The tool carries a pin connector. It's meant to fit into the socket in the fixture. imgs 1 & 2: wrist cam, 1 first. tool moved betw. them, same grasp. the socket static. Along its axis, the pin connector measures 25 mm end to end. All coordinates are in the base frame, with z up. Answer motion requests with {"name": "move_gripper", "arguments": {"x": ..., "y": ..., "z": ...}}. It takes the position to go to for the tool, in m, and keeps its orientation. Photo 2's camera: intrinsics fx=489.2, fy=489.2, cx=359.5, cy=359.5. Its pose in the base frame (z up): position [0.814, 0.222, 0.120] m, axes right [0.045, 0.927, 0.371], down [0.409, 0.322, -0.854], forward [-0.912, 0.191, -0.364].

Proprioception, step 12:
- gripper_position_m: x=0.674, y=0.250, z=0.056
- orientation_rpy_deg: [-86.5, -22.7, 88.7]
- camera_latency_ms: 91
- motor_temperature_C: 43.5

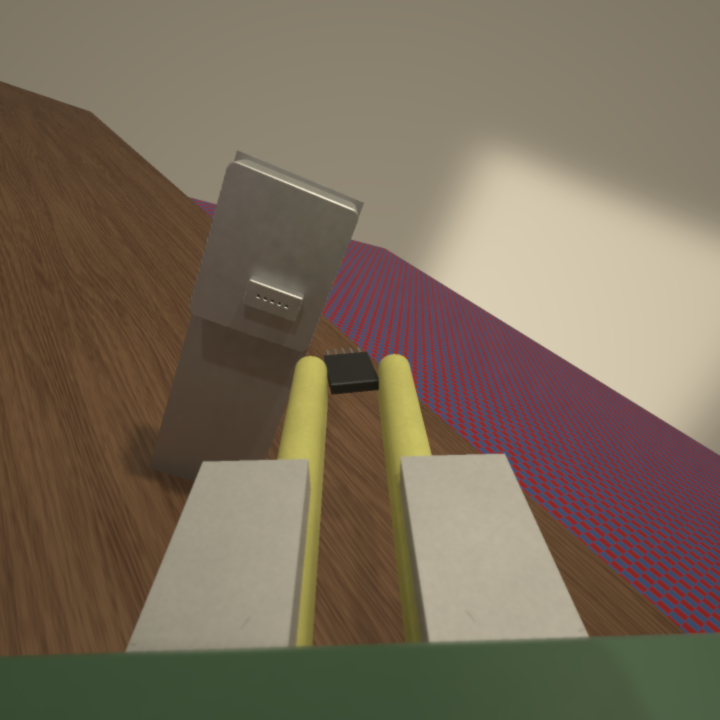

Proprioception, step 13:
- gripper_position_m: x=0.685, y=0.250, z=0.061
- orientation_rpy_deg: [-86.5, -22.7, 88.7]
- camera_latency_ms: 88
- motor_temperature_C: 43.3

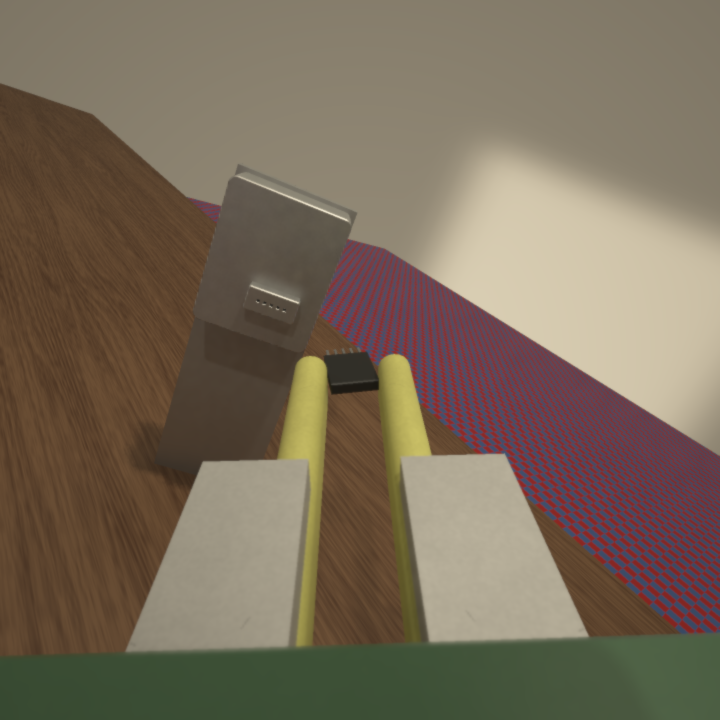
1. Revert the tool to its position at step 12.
{"name": "move_gripper", "arguments": {"x": 0.674, "y": 0.250, "z": 0.056}}
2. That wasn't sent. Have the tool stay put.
{"name": "move_gripper", "arguments": {"x": 0.685, "y": 0.250, "z": 0.061}}
